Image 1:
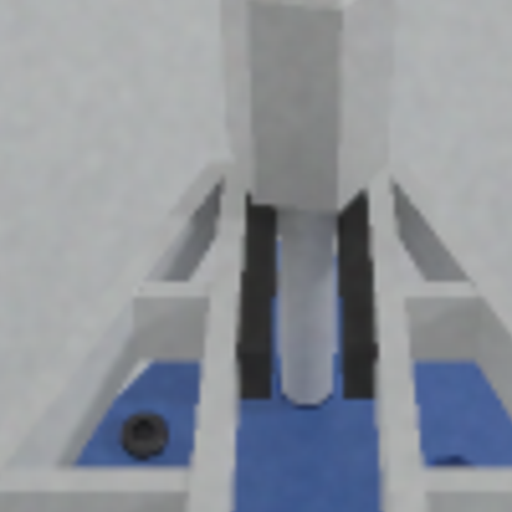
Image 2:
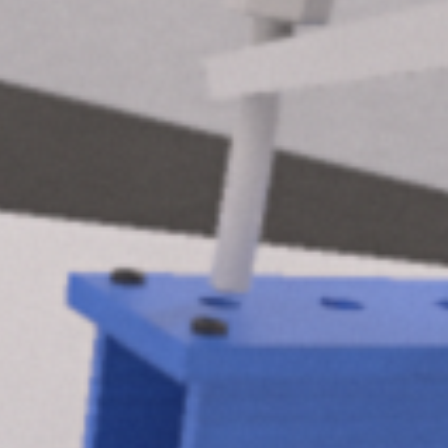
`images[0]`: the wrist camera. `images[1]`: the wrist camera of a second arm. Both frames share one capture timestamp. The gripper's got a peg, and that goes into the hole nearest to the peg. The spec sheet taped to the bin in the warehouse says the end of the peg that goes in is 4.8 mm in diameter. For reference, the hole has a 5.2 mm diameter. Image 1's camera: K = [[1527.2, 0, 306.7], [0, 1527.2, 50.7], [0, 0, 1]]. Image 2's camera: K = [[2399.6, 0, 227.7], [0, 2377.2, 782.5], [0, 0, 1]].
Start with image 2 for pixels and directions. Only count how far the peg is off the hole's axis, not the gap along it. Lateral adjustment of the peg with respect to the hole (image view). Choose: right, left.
Left

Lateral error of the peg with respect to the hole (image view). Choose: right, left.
Right

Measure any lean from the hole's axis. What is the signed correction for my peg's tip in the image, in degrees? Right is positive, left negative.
2°

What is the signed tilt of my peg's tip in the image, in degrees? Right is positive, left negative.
-2°

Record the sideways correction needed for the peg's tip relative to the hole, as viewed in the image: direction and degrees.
Right, 2°
